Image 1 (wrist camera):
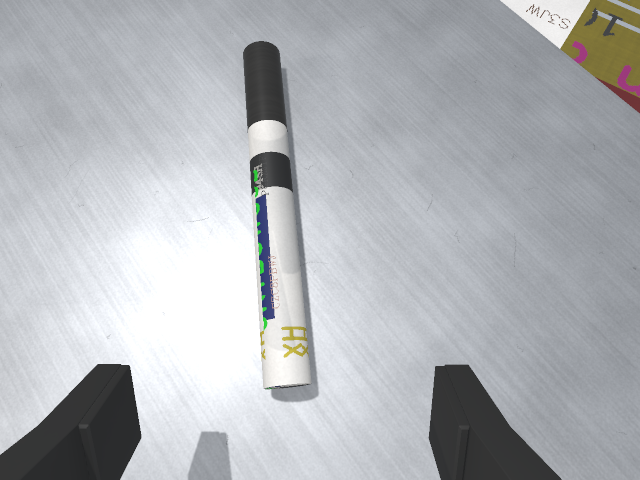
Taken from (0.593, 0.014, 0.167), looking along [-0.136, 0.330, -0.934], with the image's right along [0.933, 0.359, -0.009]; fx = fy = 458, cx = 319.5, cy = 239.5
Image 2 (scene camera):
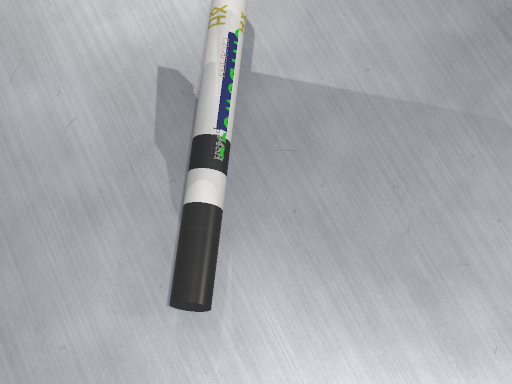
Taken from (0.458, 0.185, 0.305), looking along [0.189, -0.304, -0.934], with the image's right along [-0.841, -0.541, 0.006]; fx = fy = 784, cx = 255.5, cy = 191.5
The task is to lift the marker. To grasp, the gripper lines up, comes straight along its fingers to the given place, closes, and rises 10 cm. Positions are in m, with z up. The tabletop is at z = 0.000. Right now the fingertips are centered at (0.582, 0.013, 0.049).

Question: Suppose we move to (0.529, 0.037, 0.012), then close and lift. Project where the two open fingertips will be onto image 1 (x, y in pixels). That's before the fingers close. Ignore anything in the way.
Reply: (76, 279) and (280, 279)

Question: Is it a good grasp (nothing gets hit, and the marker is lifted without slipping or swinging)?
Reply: No

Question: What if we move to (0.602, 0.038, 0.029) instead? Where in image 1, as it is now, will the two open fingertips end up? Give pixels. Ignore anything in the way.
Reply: (261, 346) and (505, 346)

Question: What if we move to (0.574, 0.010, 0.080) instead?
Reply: (25, 394) and (423, 395)

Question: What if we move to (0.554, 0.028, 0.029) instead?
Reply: (103, 318) and (340, 318)

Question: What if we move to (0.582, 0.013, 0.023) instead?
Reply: (170, 404) and (412, 404)

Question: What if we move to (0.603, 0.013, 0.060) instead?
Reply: (201, 436) and (536, 437)

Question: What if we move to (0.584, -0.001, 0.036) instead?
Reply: (134, 457) and (411, 458)
